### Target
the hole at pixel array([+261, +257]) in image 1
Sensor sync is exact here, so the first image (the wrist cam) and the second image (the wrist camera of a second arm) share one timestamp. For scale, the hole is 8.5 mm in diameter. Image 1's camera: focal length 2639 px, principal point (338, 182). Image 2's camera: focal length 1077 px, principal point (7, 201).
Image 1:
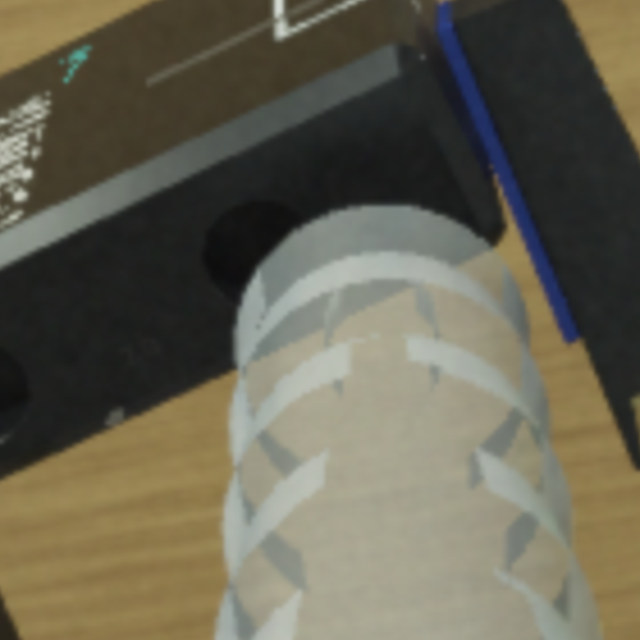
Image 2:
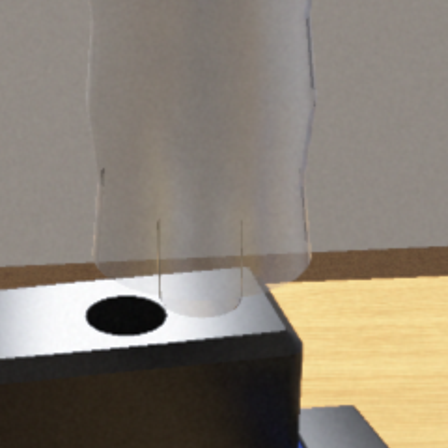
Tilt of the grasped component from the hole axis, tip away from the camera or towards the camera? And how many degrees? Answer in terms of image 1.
Away, 2°
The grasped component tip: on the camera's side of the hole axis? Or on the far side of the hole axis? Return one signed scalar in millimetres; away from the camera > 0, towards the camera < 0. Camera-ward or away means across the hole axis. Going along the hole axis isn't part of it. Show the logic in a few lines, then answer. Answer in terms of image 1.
Image 1: tip at (380, 319), hole at (261, 257)
Image 2: tip at (200, 299), hole at (125, 315)
Let g be the gap along the axis, d the offset away from image 1's camera, and s the offset to the right in image 1
s ≈ 8.4 mm
In image 1 it looks 4.6 mm out along the axis: 0.36 g + 0.93 d - 0.06 s = 4.6
In image 2 it looks 1.5 mm out along the axis: 0.86 g - 0.49 d - 0.12 s = 1.5
Solving: g = 5.0 mm, d = 3.6 mm
=> +3.6
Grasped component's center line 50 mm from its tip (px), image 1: (407, 637)
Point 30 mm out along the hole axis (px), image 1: (262, 425)
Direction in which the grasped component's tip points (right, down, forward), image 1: [-0.01, -0.30, 0.95]
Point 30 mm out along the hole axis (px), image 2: (119, 42)
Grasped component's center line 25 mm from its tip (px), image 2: (199, 53)
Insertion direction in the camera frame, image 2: [0.07, 0.91, 0.41]
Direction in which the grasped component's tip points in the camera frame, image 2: [0.07, 0.92, 0.38]
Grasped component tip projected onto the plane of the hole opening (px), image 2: (199, 341)
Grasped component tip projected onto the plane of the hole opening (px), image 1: (377, 294)
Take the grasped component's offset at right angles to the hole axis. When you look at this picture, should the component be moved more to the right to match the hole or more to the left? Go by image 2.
left
